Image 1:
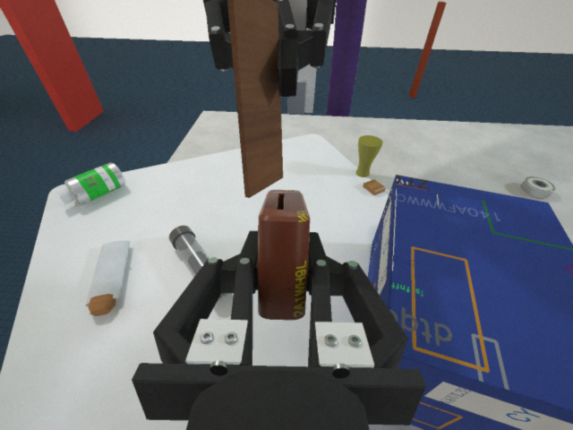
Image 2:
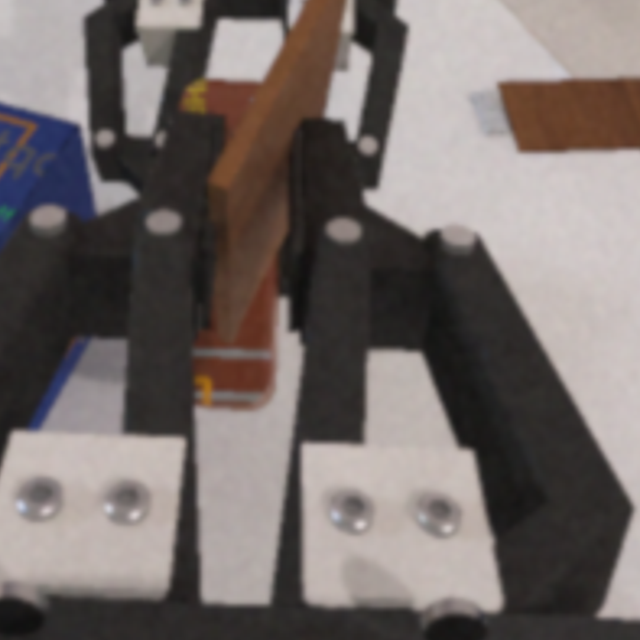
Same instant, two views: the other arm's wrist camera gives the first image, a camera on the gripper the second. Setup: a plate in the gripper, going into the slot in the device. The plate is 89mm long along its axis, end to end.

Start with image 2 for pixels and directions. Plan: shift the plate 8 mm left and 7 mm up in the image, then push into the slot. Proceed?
No. Swing the plate's rear end 3.4 deg left and 7.4 deg down in the image, pivoting on its leading end. Twist it 23.5 deg counterclockwise, as seen from its rear end. Then make that move, and guide it straight in.

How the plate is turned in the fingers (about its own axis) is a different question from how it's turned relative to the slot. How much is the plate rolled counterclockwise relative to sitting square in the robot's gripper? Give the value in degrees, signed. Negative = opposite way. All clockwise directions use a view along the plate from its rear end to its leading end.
-23.5
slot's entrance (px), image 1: (280, 200)
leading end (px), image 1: (266, 186)
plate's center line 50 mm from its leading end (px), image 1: (260, 88)
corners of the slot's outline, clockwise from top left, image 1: (279, 193), (284, 193), (283, 209), (276, 209)
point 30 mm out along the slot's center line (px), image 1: (282, 143)
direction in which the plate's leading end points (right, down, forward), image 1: [0.03, 0.93, 0.38]
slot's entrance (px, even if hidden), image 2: (232, 227)
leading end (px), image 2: (268, 253)
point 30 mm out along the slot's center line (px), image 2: (221, 196)
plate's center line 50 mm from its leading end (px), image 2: (277, 164)
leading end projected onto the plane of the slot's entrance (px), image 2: (269, 258)
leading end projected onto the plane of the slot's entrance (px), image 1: (266, 197)

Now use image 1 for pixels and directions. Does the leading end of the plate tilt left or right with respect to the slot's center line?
right

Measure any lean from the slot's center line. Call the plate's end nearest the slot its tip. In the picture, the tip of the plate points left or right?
right

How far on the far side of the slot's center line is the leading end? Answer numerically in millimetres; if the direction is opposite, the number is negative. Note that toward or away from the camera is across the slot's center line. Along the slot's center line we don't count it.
+7
